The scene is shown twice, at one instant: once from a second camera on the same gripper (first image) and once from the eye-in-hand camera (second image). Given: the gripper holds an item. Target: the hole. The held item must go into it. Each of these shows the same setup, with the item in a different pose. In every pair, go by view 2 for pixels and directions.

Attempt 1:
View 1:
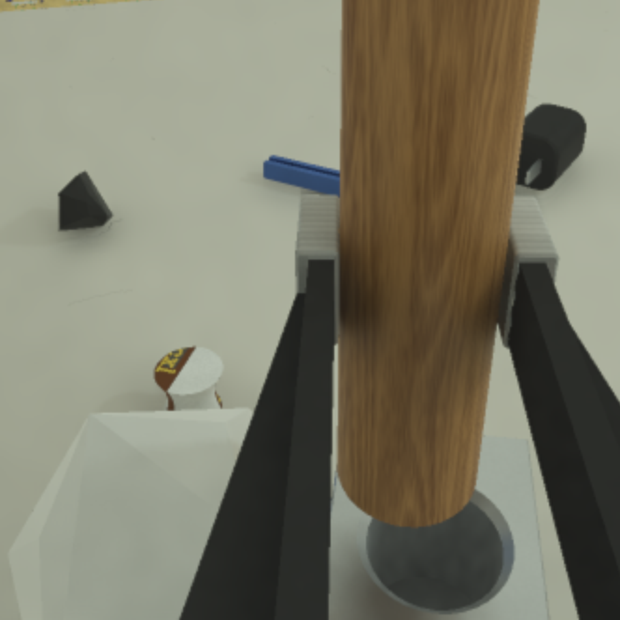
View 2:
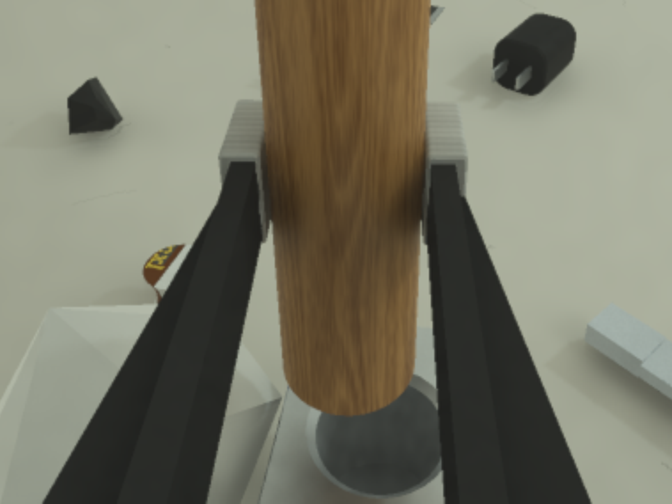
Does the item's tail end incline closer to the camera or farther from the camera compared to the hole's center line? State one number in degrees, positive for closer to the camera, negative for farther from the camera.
0.0
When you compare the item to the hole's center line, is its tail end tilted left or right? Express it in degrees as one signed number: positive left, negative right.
0.0
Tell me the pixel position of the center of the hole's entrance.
(380, 426)

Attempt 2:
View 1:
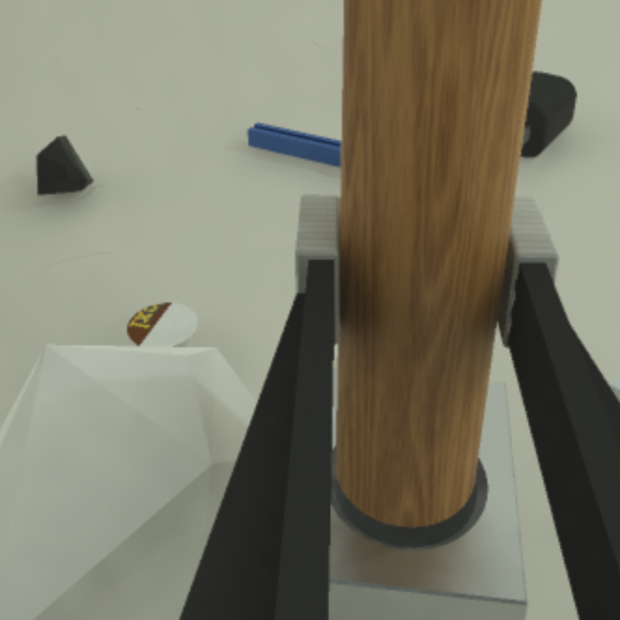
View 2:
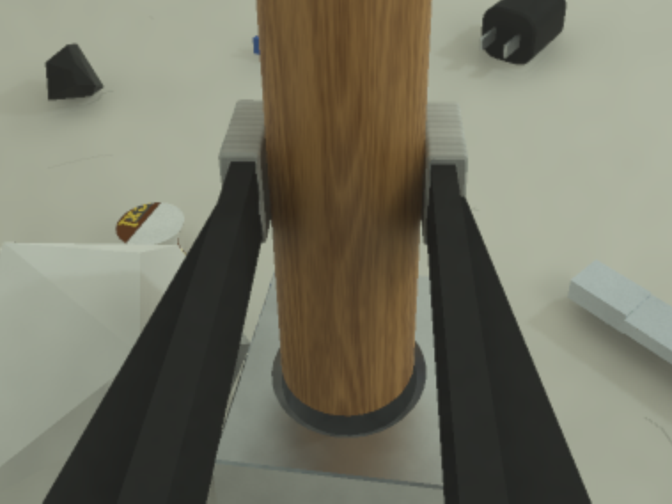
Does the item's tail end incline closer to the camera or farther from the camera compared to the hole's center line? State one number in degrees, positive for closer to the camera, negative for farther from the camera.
0.0
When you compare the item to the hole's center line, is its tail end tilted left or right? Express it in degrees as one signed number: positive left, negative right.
-0.3
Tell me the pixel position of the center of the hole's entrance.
(349, 368)

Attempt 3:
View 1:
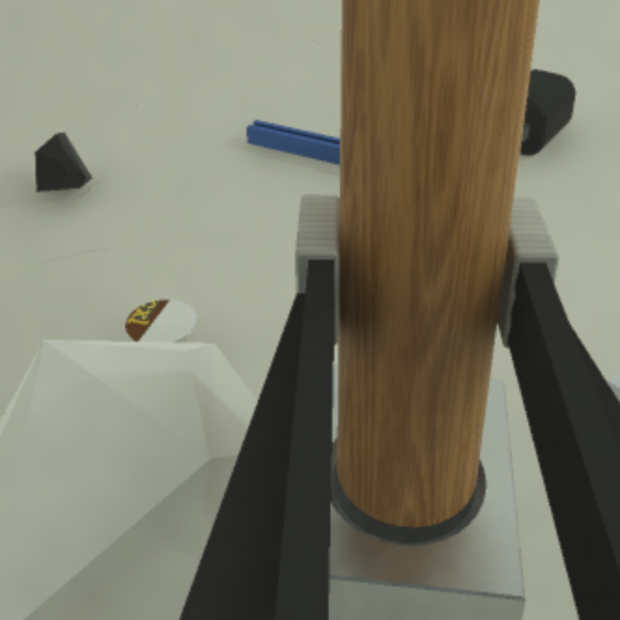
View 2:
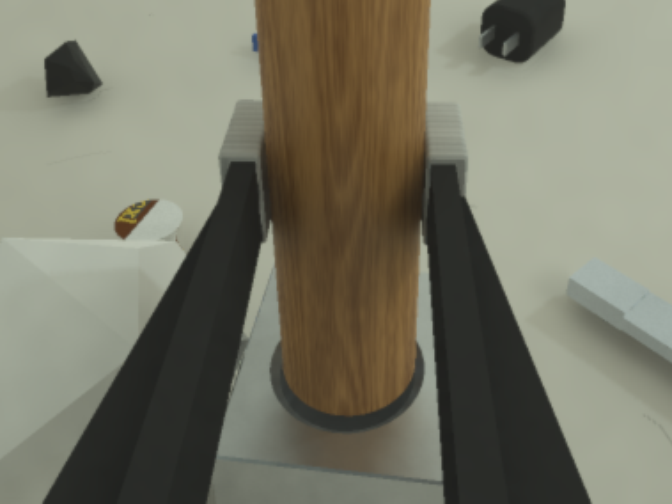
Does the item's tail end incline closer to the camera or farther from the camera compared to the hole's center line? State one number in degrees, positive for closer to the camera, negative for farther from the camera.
-0.1
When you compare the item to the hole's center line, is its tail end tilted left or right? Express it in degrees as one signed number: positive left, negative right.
0.2
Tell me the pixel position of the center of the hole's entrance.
(347, 364)

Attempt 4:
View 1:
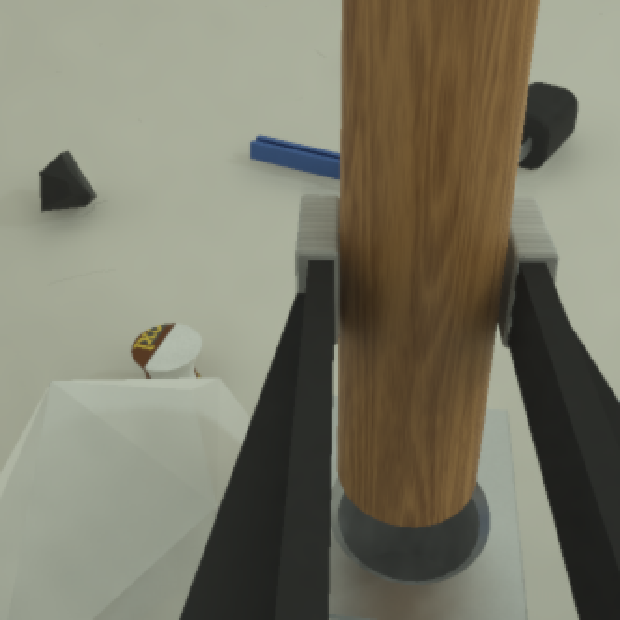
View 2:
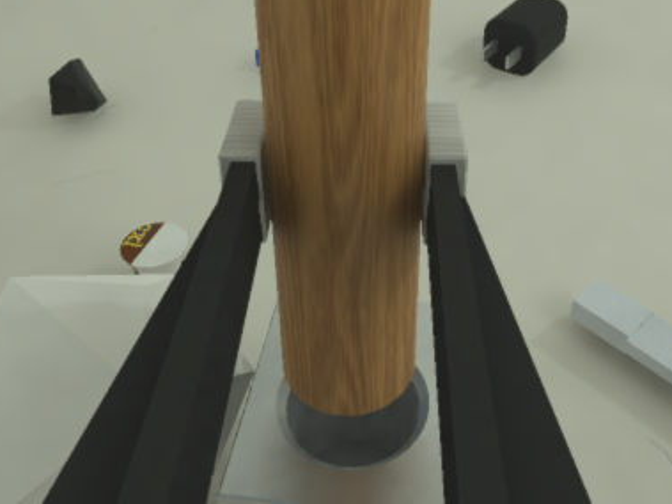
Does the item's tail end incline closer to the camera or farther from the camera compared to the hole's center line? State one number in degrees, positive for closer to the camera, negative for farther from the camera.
-0.3
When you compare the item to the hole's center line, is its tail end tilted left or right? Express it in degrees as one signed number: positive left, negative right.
-0.3
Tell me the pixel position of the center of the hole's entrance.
(352, 398)
